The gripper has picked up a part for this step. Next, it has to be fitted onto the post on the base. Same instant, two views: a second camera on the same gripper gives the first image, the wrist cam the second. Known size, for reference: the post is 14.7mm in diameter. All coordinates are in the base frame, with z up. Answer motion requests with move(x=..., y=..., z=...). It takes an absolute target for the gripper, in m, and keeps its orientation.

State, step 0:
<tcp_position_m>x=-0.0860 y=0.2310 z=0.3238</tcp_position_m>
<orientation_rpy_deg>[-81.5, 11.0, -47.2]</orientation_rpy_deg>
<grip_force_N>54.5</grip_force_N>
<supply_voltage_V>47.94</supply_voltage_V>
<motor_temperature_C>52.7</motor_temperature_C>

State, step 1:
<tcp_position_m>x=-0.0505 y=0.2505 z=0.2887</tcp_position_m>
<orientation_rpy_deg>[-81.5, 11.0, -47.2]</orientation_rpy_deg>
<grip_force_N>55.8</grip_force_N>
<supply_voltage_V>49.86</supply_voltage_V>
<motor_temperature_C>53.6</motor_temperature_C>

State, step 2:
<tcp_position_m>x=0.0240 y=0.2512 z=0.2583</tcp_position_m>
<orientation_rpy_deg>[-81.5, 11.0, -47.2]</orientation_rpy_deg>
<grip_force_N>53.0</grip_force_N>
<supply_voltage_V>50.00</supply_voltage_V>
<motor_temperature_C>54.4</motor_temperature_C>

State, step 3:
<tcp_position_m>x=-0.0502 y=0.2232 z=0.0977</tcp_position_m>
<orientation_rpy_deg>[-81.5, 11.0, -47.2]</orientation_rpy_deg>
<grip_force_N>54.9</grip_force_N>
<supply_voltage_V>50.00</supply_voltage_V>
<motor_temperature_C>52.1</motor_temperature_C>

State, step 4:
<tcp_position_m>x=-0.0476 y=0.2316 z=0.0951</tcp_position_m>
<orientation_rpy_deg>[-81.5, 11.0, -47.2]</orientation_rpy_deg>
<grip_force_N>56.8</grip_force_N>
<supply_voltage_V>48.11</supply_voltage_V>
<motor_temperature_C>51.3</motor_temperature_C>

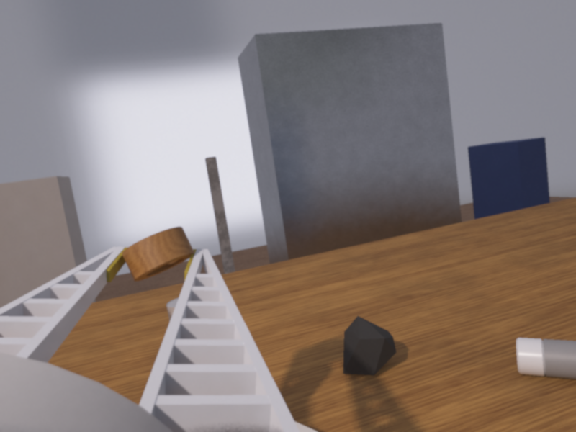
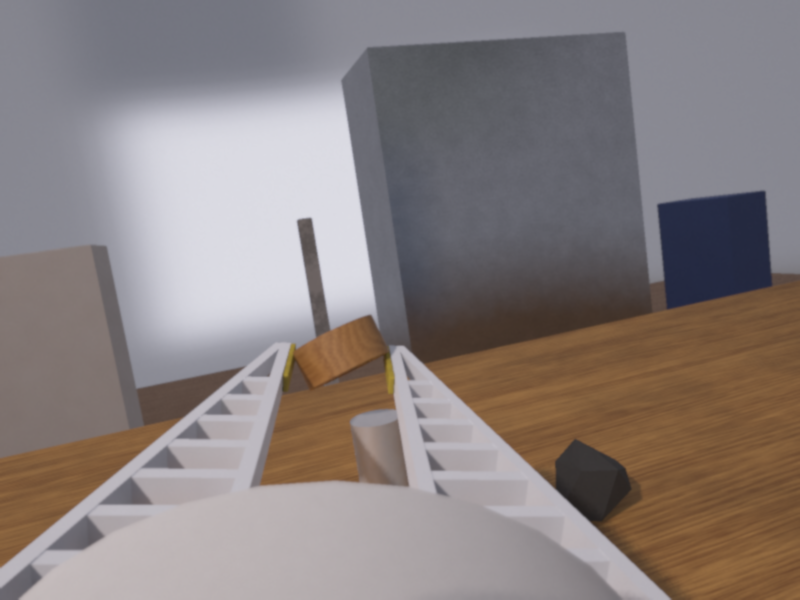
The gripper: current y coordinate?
0.2316 m
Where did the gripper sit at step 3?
x=-0.0502 y=0.2232 z=0.0977
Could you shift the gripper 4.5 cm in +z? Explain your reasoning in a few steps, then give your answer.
Now at x=-0.0476 y=0.2316 z=0.0951
Move by x=0.0000 y=0.0000 z=0.0450
x: -0.0476 + 0.0000 = -0.0476
y: 0.2316 + 0.0000 = 0.2316
z: 0.0951 + 0.0450 = 0.1401
Answer: move(x=-0.0476, y=0.2316, z=0.1401)
